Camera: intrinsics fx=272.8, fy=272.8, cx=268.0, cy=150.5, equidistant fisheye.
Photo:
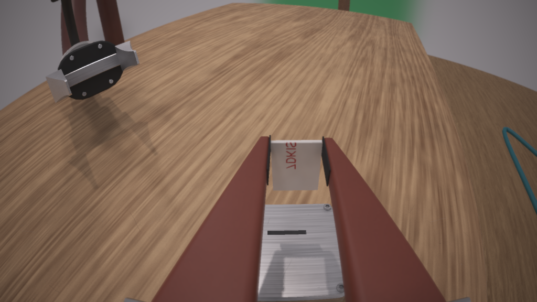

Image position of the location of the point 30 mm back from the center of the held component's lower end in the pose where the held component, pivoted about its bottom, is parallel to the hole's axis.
(299, 144)
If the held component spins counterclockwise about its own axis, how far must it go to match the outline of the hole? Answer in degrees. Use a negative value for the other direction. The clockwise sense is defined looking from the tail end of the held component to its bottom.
+3
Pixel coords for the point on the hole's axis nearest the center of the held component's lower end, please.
(290, 189)
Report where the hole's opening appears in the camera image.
(286, 232)
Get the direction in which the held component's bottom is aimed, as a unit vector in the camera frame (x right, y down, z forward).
[0.05, 0.78, 0.62]
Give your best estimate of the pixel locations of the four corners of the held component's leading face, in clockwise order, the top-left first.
(273, 187), (317, 187), (317, 190), (273, 190)
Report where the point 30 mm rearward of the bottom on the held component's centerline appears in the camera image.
(296, 144)
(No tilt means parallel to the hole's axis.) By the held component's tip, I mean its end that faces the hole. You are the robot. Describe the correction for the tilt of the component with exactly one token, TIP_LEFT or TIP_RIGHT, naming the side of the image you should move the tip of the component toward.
TIP_LEFT
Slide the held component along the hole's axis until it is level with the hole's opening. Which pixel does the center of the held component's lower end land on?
(291, 232)
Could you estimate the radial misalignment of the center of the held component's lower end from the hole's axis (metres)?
0.003 m
